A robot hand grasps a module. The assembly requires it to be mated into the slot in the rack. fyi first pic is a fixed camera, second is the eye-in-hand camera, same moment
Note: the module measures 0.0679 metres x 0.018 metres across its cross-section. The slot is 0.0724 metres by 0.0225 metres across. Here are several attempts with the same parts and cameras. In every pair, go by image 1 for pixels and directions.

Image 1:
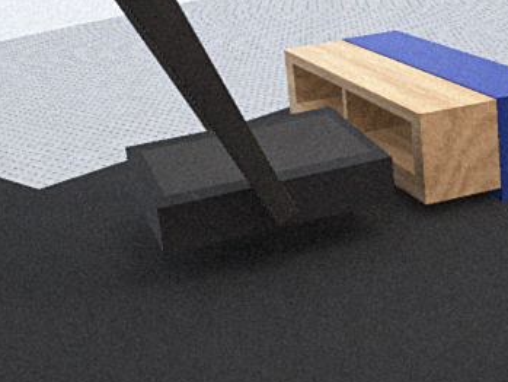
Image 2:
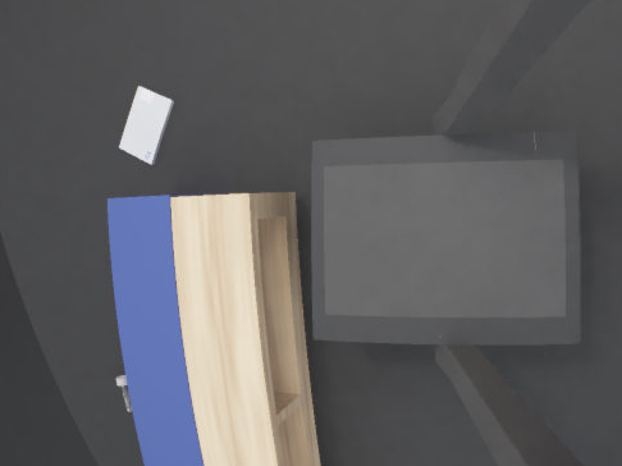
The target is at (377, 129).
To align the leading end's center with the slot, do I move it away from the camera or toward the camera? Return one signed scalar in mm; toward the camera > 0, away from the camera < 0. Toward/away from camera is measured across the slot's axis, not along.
-26.7
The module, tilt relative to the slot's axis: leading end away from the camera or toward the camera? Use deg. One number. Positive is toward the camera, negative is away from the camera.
2
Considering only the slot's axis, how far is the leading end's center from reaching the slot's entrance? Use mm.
19.1 mm

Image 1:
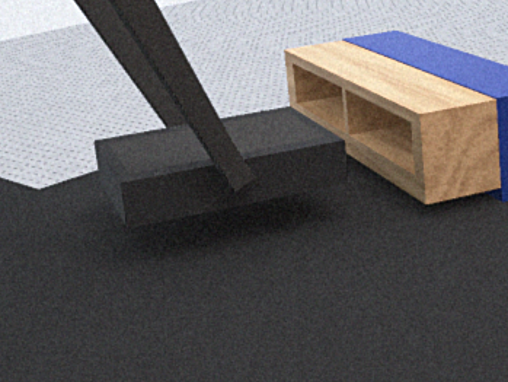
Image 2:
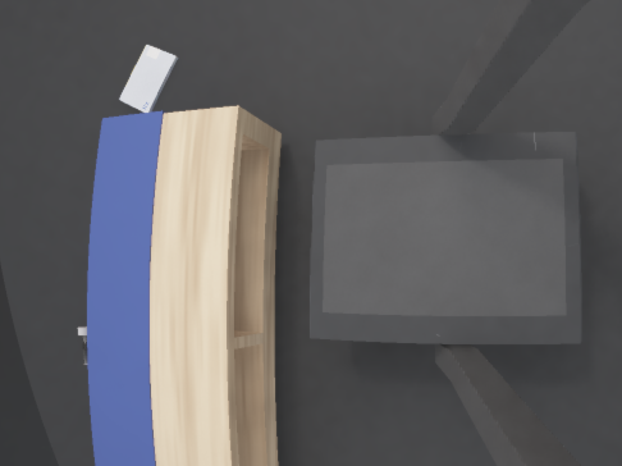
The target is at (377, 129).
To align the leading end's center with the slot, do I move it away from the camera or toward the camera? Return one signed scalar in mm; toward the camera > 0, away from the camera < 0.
1.0
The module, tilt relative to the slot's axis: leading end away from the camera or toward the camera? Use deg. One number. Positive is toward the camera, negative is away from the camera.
0
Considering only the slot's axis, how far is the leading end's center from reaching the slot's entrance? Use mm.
27.5 mm
